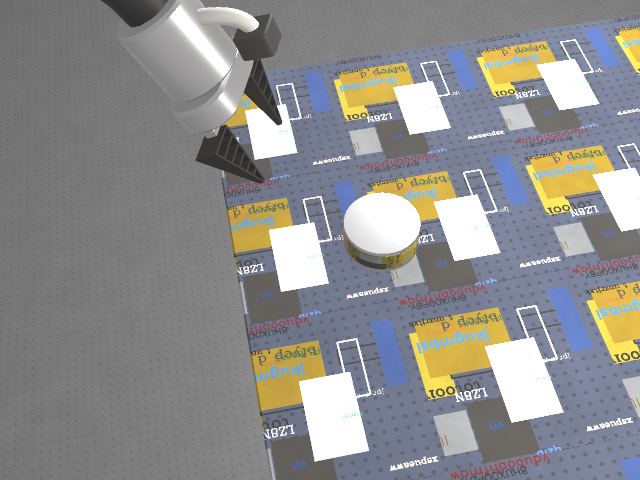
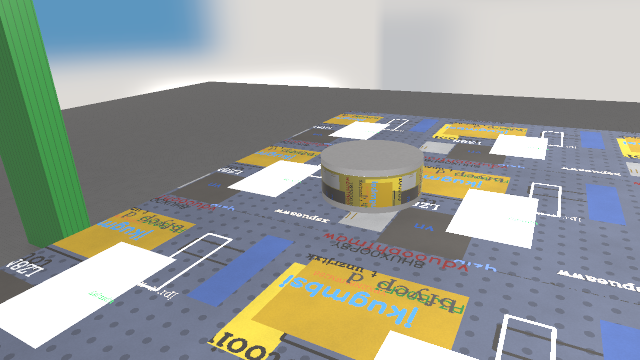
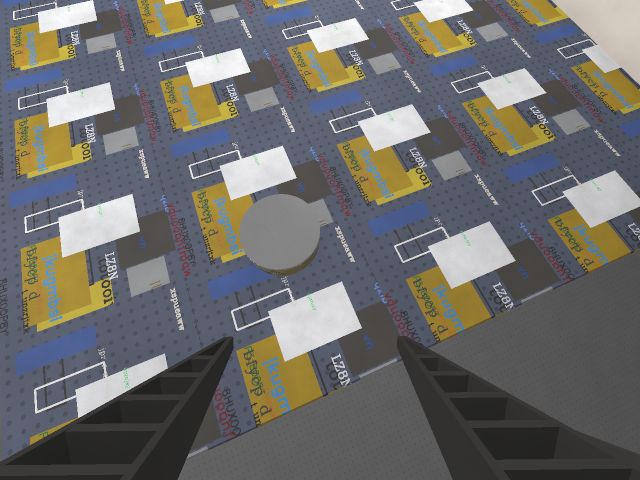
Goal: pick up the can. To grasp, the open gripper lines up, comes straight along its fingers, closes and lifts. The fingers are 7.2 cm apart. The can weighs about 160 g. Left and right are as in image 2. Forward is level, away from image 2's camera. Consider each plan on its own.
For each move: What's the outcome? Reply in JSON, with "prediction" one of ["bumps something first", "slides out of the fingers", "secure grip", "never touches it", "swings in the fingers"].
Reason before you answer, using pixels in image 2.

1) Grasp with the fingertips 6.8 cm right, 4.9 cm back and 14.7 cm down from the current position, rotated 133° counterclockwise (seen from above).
Open fingertips: (295, 160) and (378, 161)
Their height above the table: 2.6 cm
Way in: a finger hits the can at (381, 154).
Answer: {"prediction": "bumps something first"}

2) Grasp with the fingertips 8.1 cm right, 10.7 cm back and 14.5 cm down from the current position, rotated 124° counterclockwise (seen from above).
Open fingertips: (310, 179) and (406, 186)
Their height above the table: 2.8 cm
Way in: clear.
Between the pads: nothing. They close 0.7 cm to the side of it.
Answer: {"prediction": "never touches it"}
